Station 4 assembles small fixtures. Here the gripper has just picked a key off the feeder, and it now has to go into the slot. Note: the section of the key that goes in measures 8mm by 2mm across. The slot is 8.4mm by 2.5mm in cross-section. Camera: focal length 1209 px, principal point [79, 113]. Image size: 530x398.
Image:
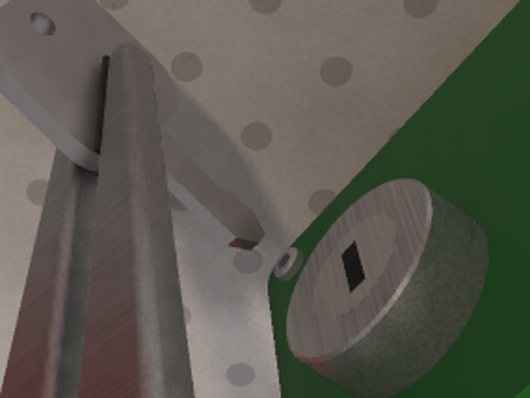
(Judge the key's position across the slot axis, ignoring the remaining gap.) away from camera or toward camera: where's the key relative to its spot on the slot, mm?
away from camera, 24 mm
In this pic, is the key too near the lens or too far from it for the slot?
Too far
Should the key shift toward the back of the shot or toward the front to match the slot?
Toward the front
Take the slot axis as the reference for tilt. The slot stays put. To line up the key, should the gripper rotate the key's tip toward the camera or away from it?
Rotate the tip 12° away from the camera.
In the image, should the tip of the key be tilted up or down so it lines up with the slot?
up
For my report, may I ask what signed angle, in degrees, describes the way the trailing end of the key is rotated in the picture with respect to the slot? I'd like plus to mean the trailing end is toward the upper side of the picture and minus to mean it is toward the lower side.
+10°
